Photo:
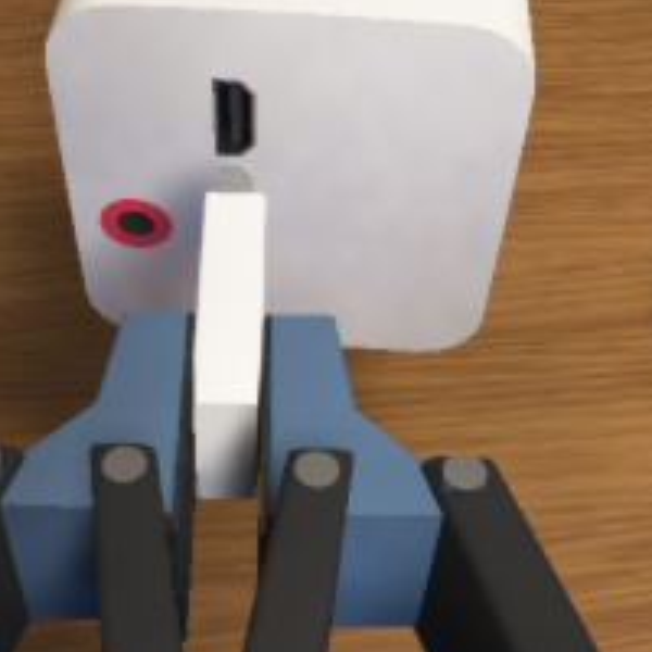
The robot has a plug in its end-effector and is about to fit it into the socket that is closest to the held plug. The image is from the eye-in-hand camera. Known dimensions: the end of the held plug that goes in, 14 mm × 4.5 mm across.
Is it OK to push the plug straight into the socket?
Not yet. Tilt the plug's tail end 3 degrees left and 8 degrees to the far side, pivoting on its leading end. Move the plug 0.19 cm left and 0.33 cm to the near side. Then slide it straight in.
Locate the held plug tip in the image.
[236, 204]
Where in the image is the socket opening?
[234, 119]
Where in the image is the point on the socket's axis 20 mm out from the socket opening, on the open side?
[220, 222]
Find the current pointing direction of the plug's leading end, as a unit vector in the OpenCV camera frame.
[0.02, -0.75, 0.66]
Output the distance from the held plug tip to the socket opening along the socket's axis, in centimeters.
1.35
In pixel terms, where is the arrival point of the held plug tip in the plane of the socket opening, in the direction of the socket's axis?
[245, 136]
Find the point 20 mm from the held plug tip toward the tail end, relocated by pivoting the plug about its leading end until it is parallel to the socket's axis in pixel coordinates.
[221, 319]
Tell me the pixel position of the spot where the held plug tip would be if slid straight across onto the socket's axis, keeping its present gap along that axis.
[225, 186]
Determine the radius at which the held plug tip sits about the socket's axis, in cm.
0.38
